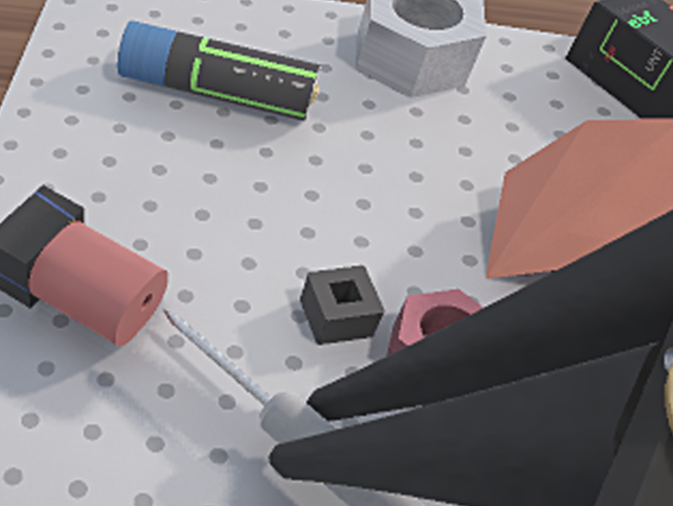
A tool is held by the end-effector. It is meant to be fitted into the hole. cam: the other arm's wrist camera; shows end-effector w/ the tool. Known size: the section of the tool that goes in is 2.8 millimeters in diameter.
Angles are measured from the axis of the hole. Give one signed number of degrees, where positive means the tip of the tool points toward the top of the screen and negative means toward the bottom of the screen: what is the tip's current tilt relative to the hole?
10.3
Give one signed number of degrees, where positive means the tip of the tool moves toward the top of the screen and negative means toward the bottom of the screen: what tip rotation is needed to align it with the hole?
-10.3
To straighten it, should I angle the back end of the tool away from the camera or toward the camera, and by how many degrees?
Away from the camera, 6.8 degrees
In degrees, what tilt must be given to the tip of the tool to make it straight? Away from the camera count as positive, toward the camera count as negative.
-6.8°
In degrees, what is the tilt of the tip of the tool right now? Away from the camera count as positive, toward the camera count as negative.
+6.8°
